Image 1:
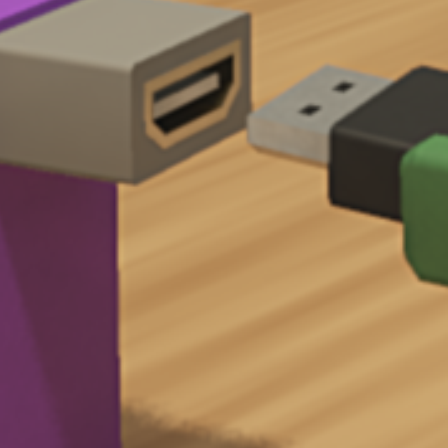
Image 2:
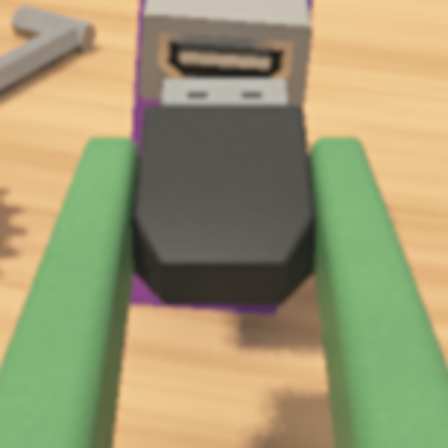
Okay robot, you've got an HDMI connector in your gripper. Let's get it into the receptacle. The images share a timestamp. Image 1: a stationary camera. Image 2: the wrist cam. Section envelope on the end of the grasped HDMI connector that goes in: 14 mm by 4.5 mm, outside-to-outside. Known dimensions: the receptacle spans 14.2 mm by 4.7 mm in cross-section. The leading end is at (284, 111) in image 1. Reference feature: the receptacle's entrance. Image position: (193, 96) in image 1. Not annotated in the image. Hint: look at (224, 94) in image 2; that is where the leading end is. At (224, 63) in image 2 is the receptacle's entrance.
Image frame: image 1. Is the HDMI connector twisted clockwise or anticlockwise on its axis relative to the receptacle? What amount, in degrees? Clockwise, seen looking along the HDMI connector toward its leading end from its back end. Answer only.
anticlockwise, 5°

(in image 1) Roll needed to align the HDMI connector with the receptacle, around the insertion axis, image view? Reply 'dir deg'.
cw 5

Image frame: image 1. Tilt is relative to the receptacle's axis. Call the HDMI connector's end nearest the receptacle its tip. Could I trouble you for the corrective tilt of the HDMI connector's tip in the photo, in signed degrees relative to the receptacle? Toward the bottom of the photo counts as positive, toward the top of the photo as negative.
+4°

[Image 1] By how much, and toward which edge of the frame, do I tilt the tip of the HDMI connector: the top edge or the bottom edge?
4° toward the bottom edge

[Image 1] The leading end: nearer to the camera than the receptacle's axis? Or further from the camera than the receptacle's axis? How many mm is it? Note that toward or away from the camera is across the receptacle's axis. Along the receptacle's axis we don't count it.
0.0 mm

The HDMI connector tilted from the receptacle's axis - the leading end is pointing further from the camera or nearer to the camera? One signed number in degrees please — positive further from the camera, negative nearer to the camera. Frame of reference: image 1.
-2
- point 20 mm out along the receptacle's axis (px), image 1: (386, 127)
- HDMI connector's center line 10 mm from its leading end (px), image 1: (382, 134)
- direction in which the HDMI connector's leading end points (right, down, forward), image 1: [-0.93, -0.19, 0.31]
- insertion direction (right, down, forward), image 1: [-0.94, -0.12, 0.33]
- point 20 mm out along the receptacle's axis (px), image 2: (225, 133)
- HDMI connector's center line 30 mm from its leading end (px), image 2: (223, 243)
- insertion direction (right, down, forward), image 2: [0.00, -0.27, 0.96]
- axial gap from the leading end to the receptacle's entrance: 9.6 mm
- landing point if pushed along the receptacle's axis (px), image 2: (224, 62)
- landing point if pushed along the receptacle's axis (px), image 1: (193, 96)

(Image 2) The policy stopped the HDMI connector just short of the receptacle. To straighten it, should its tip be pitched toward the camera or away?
Its tip should be pitched away from the camera.

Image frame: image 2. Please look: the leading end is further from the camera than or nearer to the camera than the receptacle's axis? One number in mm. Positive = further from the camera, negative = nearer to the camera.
0.0
